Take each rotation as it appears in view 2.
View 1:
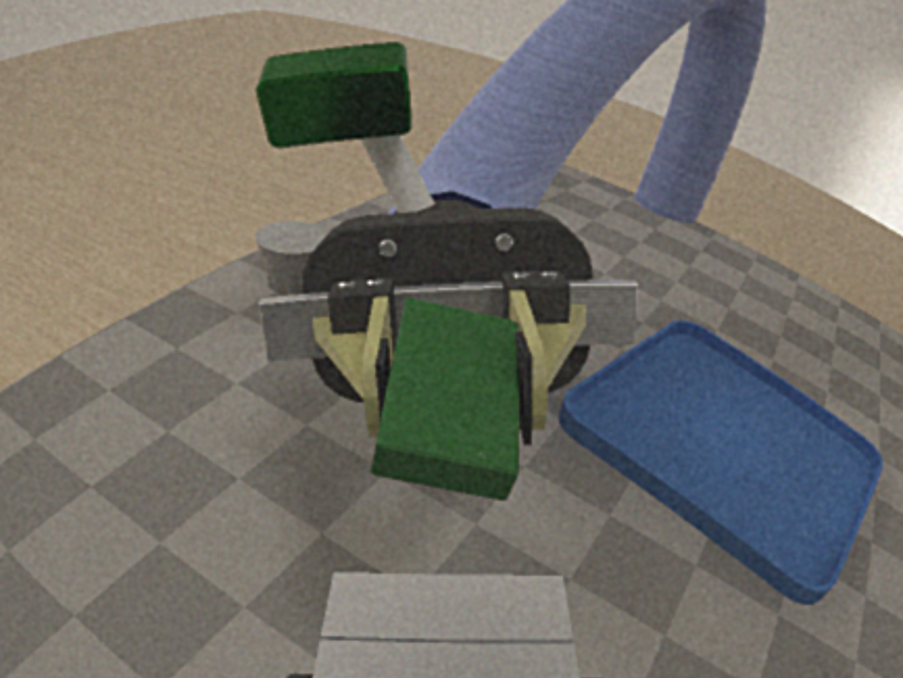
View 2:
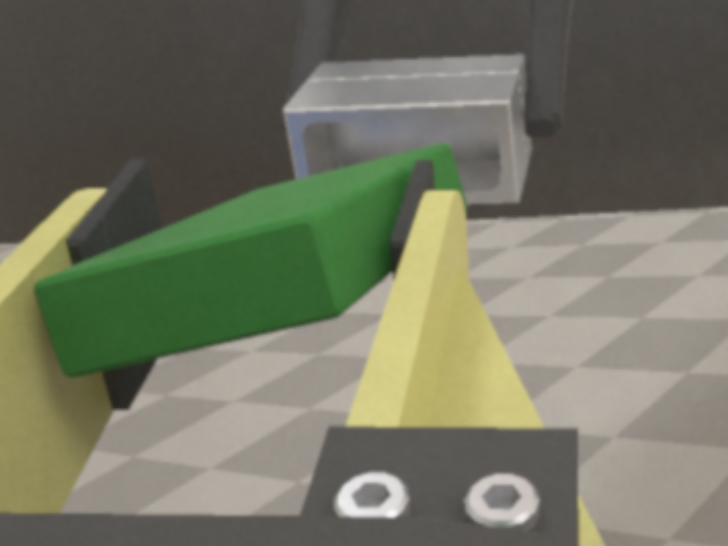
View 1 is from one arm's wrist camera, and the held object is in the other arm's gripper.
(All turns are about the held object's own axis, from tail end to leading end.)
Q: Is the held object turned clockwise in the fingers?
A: no
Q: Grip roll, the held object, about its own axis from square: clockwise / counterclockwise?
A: counterclockwise
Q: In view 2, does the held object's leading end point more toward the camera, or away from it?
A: away
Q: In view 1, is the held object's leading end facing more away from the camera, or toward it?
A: toward
